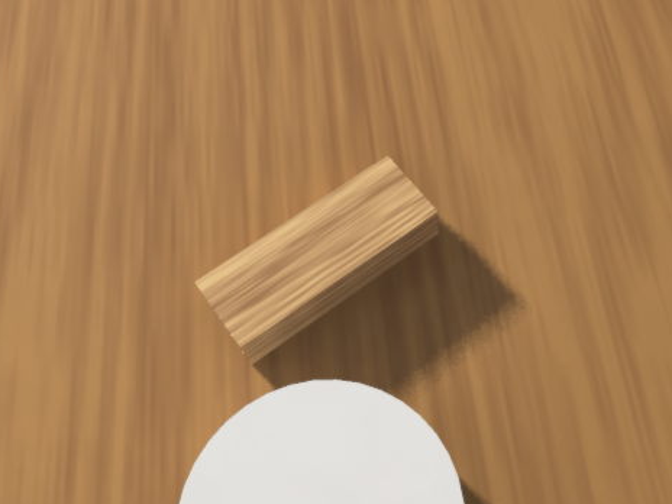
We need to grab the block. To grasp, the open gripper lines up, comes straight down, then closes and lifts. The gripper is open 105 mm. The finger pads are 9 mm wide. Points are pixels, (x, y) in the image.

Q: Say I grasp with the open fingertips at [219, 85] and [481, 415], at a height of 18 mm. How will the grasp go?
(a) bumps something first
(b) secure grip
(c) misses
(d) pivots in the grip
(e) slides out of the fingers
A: c
